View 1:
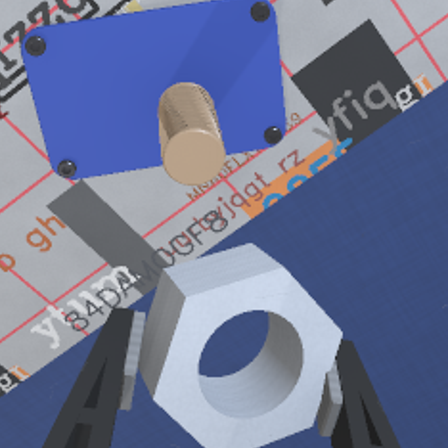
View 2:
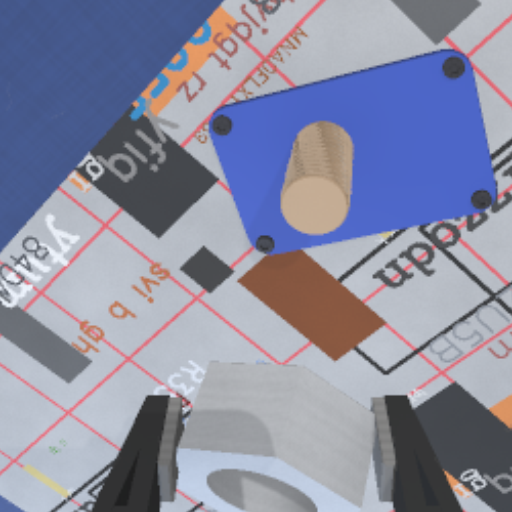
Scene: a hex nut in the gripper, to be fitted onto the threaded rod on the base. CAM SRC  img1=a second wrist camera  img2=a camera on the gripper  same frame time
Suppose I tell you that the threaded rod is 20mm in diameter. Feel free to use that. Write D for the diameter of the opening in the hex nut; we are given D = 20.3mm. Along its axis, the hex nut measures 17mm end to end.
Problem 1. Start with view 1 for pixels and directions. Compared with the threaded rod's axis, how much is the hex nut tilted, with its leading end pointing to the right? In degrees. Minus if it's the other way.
-14
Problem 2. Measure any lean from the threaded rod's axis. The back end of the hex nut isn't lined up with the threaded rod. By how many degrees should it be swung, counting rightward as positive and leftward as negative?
-14°
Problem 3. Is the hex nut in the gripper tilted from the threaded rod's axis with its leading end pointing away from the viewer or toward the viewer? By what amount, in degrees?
16° away
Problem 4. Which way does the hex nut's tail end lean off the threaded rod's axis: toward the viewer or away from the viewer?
Toward
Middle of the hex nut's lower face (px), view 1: (222, 329)
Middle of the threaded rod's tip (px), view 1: (194, 158)
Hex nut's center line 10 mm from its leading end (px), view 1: (239, 349)
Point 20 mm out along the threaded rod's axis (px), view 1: (199, 191)
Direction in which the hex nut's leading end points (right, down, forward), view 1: [-0.32, -0.12, 0.94]
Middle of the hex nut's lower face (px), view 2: (285, 409)
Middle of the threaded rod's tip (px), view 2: (314, 206)
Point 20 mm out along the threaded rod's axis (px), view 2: (308, 243)
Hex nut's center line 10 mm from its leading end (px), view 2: (271, 459)
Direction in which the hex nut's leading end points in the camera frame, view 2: [0.26, -0.72, 0.65]
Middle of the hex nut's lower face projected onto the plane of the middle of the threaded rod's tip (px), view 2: (315, 210)
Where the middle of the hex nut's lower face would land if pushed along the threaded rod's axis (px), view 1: (193, 154)
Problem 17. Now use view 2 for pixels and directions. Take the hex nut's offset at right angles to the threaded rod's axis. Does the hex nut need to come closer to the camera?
Yes.
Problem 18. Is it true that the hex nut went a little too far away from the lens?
Yes
